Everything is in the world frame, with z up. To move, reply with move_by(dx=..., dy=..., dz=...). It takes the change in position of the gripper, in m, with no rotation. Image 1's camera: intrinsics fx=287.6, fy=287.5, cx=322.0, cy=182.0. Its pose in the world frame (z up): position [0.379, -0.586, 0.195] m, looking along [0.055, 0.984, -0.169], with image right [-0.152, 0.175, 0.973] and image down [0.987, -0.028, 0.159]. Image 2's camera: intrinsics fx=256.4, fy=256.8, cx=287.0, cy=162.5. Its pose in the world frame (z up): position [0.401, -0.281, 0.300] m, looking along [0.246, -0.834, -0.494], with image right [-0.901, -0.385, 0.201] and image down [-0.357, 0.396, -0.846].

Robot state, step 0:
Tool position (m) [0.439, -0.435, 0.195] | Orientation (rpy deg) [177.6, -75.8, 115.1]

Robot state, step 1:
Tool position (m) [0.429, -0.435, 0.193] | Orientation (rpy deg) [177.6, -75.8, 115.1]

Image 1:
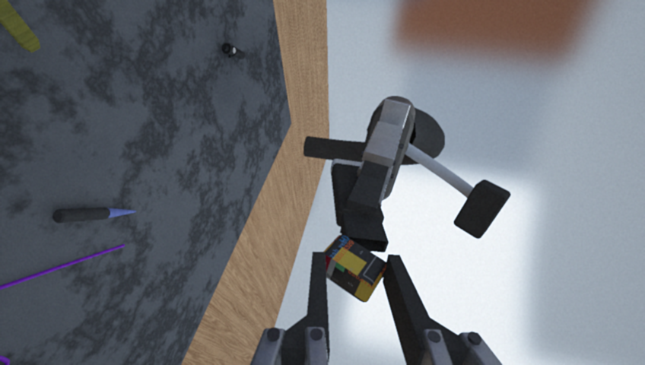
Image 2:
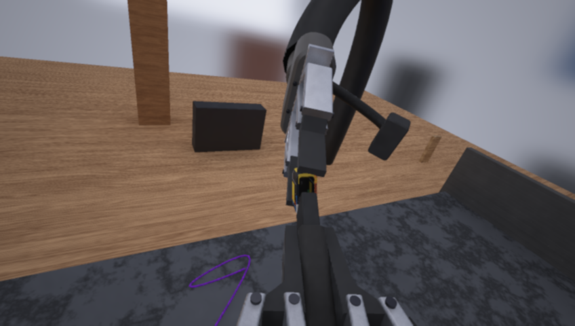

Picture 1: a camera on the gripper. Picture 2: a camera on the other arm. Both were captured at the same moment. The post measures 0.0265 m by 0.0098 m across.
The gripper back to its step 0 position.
move_by(dx=0.010, dy=0.000, dz=0.002)
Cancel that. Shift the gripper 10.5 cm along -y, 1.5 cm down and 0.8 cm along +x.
move_by(dx=0.008, dy=-0.105, dz=-0.015)
